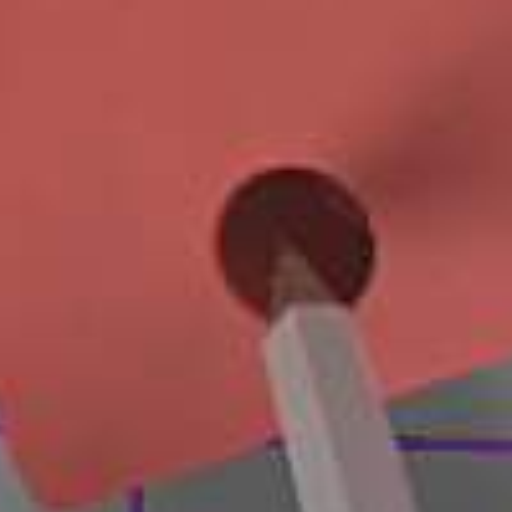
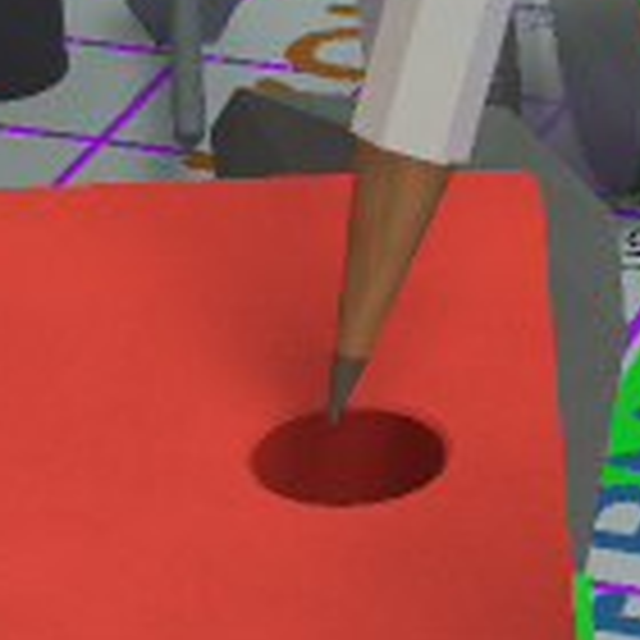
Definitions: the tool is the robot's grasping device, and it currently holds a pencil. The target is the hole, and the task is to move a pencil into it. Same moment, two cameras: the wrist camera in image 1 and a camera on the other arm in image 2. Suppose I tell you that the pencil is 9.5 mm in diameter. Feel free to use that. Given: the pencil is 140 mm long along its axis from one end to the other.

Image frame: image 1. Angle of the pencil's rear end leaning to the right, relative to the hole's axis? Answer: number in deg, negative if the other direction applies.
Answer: 22

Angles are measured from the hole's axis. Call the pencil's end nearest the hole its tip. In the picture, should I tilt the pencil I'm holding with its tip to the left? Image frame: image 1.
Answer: No

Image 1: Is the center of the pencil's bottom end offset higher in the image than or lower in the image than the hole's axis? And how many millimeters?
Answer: 1 mm higher

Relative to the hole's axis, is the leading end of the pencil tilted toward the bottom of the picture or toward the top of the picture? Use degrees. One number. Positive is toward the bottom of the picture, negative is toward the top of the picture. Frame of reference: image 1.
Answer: -10

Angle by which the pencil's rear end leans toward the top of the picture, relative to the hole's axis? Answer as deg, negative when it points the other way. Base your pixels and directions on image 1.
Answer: -10
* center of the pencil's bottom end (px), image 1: (284, 242)
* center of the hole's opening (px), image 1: (294, 247)
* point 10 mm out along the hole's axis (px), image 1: (265, 273)
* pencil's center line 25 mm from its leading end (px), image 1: (316, 357)
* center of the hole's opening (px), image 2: (347, 451)
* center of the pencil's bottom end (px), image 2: (331, 420)
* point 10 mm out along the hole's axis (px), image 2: (341, 341)
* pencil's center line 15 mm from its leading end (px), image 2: (382, 241)
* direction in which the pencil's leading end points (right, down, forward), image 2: [-0.27, 0.93, 0.27]
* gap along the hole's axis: 3 mm
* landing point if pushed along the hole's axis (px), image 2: (333, 450)
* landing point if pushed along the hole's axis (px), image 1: (291, 235)

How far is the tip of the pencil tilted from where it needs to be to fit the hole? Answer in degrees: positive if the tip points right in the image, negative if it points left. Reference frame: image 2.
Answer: -18°

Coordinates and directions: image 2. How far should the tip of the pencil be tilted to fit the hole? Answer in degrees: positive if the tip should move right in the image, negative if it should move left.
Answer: +18°
